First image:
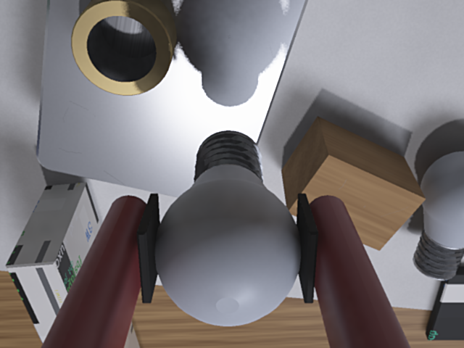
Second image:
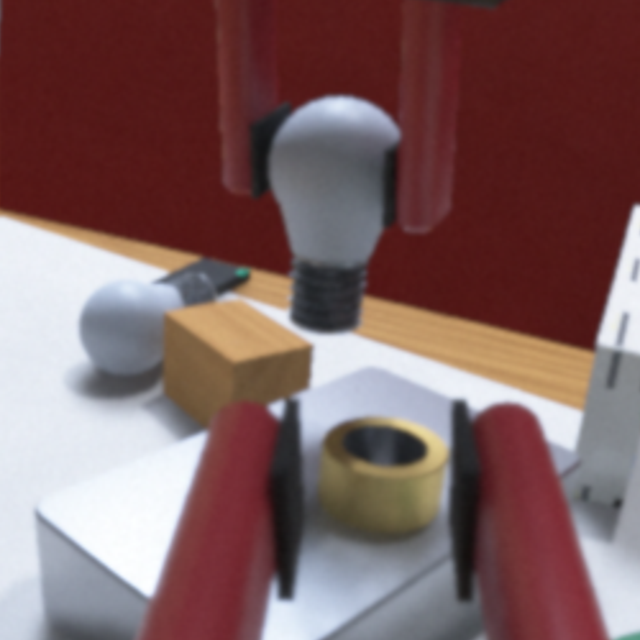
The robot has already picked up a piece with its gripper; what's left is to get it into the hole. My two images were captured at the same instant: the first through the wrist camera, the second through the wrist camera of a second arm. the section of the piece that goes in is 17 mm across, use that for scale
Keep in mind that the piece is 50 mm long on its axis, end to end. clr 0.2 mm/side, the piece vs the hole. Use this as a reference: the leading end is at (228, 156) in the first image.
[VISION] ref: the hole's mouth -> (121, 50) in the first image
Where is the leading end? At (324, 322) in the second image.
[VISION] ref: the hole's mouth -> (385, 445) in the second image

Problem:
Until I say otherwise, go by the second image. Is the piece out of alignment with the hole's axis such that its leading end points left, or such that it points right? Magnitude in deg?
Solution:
0 degrees
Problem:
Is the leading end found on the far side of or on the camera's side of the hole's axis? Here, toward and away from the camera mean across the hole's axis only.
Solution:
Far side
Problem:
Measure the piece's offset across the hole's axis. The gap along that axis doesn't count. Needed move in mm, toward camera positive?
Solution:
32.7 mm
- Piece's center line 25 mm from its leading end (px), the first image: (228, 217)
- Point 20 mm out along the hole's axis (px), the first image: (105, 83)
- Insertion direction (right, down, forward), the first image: [0.00, -0.56, 0.83]
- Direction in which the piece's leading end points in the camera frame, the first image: [0.00, -0.56, 0.83]
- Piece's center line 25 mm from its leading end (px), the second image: (334, 214)
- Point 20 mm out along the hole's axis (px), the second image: (397, 353)
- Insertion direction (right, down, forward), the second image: [-0.11, 0.91, 0.41]
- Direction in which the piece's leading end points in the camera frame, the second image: [-0.11, 0.91, 0.41]
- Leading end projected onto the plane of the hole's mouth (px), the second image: (319, 368)
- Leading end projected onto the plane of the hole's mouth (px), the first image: (229, 134)
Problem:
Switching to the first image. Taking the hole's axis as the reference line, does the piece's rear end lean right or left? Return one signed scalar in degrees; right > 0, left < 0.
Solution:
0
